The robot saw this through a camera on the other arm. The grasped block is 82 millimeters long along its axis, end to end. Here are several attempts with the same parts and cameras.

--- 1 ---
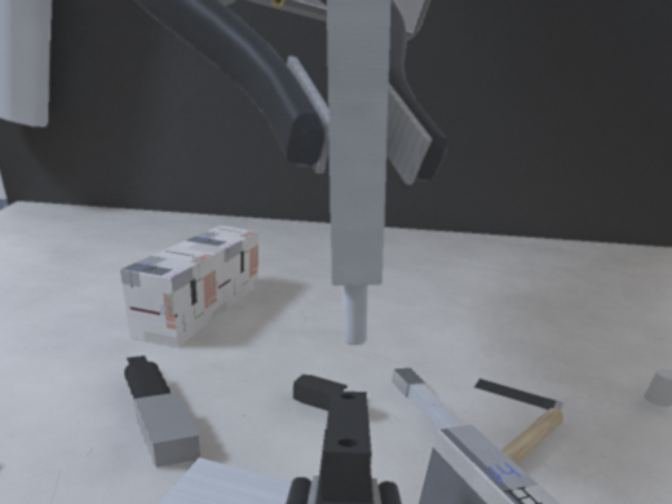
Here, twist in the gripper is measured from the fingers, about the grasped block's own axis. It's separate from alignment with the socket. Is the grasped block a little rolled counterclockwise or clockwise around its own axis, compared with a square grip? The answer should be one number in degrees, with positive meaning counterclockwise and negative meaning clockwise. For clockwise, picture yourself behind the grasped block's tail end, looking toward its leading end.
-26

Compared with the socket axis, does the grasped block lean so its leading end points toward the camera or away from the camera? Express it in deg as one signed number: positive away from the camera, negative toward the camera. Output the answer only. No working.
4

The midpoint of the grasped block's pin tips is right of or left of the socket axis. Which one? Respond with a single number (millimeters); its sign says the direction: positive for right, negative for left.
-0.2

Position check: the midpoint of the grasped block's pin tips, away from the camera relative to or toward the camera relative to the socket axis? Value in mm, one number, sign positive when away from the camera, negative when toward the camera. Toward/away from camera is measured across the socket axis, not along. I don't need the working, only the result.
-8.2

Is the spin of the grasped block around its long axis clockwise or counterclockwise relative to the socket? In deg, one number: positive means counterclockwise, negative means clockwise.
2
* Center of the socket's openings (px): (348, 417)
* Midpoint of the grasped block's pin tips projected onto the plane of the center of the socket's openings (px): (346, 428)

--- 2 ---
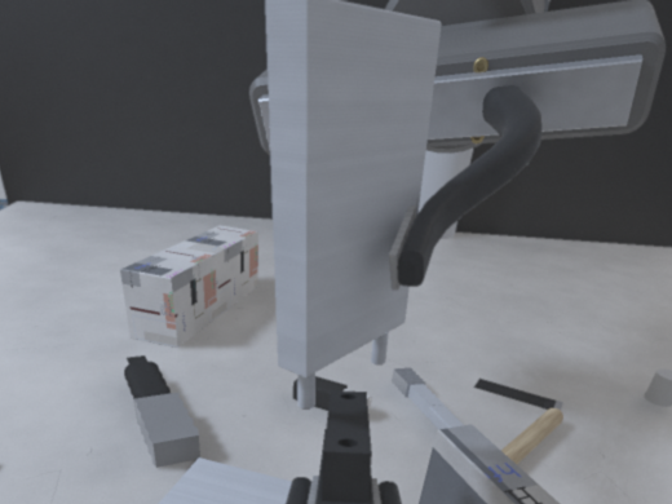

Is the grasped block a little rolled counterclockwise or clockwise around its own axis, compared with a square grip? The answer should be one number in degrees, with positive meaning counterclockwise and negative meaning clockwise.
-19

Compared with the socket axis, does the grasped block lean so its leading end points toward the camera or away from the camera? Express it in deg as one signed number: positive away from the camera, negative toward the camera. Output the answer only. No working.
11

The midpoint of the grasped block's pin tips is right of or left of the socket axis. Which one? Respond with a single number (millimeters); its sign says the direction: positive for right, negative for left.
-1.4

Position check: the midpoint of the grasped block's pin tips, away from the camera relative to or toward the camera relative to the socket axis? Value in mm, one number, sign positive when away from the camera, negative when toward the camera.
14.2

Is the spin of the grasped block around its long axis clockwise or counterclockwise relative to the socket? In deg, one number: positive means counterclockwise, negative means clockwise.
-35
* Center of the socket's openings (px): (348, 417)
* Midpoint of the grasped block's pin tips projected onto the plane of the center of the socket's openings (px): (344, 400)

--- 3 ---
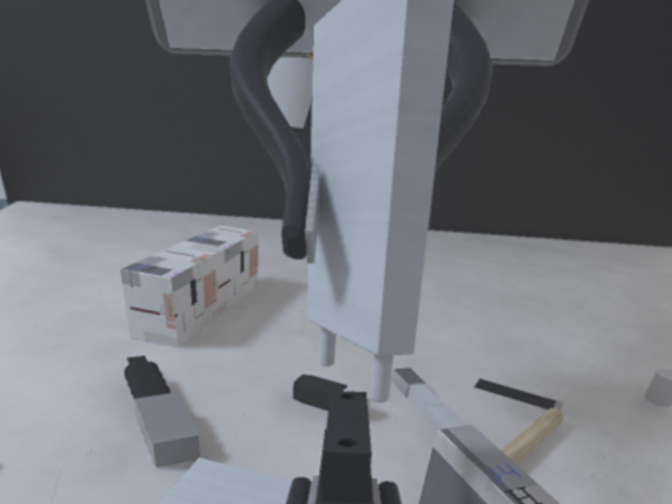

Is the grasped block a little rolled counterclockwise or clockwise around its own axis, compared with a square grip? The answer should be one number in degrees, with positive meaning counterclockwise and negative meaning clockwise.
24

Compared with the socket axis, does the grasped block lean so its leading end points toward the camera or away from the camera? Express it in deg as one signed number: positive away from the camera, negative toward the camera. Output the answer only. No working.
-1

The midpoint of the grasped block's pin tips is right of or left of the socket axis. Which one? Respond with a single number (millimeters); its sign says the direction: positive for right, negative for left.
0.1

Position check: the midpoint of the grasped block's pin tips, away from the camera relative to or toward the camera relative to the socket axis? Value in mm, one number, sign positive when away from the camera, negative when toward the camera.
5.0

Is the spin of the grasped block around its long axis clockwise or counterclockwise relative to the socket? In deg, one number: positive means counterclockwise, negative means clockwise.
24
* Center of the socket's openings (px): (348, 417)
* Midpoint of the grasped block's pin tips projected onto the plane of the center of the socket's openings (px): (348, 410)

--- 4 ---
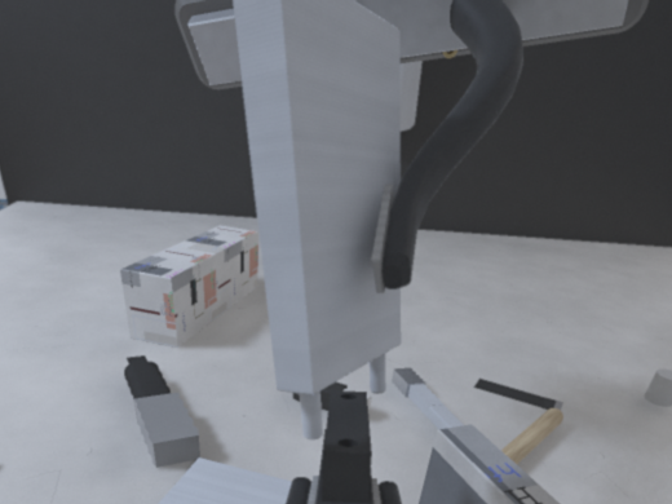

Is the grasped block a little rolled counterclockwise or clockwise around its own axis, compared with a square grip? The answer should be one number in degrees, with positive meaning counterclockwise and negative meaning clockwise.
-15

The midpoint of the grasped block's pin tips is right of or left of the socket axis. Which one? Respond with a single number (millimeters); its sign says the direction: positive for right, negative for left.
0.2

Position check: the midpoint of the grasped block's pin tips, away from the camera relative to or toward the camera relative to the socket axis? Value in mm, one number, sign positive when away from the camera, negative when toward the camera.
-6.1

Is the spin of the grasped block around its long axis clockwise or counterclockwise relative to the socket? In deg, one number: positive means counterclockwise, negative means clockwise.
-28
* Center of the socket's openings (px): (348, 417)
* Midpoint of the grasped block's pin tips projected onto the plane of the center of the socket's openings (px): (348, 425)

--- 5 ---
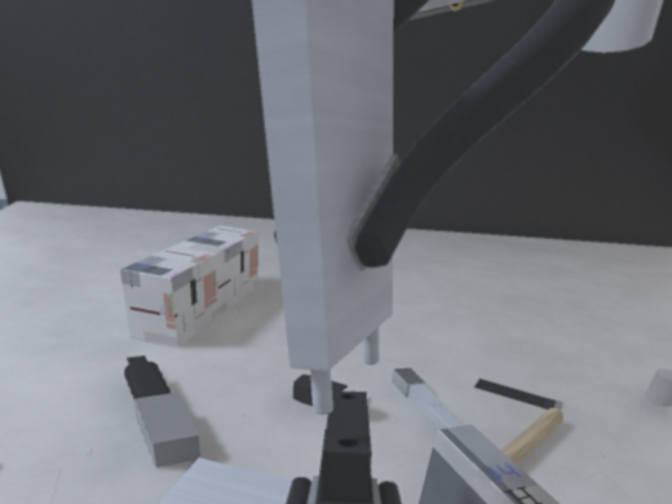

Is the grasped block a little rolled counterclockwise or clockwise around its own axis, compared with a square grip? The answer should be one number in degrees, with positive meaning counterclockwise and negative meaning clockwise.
14

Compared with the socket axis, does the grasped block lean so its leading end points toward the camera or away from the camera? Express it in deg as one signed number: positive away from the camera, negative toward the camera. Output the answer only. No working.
5

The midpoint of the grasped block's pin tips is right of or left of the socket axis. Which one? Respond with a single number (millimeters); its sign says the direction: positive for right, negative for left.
0.0

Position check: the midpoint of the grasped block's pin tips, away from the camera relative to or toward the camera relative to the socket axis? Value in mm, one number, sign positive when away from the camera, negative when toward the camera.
0.0

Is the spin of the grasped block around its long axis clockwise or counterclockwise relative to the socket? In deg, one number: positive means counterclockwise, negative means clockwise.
-21
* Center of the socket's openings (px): (348, 417)
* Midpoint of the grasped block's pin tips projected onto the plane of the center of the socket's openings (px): (348, 417)

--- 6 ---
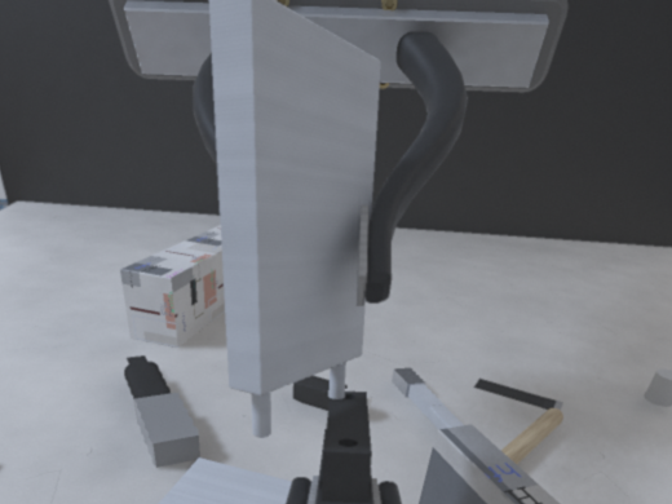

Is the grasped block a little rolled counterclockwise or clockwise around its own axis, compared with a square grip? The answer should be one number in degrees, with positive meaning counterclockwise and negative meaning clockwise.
-30

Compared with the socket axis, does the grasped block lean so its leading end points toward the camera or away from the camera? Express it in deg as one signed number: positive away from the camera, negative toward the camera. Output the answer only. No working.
0

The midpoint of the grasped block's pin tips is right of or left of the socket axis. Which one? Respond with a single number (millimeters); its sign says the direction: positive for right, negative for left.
-12.2

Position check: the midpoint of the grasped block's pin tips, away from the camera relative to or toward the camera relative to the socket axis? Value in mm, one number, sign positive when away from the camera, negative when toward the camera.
0.0

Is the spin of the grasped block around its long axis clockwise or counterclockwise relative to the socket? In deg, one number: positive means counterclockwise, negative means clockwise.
-30
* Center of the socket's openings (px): (348, 417)
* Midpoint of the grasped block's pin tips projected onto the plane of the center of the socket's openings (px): (303, 415)
